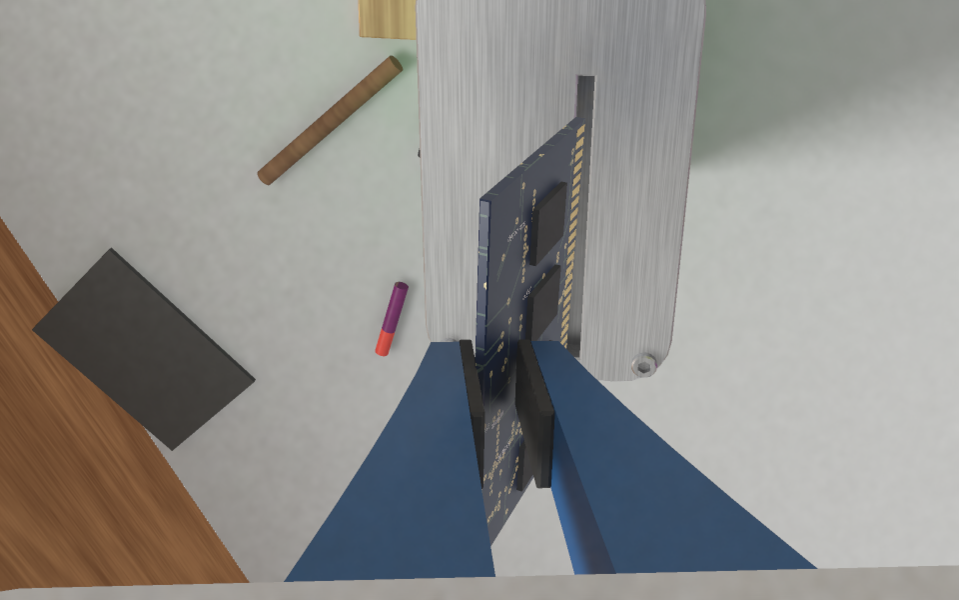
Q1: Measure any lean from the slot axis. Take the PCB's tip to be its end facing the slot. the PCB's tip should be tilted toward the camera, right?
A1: no
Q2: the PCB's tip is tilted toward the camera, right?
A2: yes
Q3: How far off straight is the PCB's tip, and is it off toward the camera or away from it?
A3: 2°, toward the camera
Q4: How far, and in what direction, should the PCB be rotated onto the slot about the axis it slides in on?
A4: 2 degrees counterclockwise
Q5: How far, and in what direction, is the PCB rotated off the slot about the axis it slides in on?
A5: 2 degrees clockwise
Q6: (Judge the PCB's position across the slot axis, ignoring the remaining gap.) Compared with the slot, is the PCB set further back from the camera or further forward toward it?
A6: Further forward
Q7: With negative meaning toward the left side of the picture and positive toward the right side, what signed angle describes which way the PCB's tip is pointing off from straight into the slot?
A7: +16°
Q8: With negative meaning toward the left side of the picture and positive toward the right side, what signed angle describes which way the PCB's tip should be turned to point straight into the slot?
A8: -16°
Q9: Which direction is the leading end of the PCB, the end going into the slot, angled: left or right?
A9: right
